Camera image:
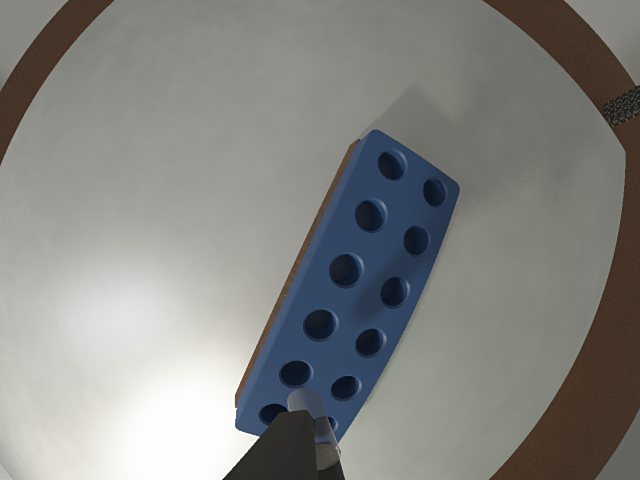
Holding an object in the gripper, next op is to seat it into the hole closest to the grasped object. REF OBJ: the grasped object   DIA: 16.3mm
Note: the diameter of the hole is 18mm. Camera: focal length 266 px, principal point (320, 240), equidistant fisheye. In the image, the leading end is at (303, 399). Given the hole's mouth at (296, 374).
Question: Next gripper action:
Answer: It's lined up and straight, so push it straight in.
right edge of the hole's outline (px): (311, 371)
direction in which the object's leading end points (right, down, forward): [-0.20, -0.03, 0.98]
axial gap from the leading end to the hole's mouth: 25 mm
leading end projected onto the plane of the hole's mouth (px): (297, 375)
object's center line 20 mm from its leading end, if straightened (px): (310, 423)
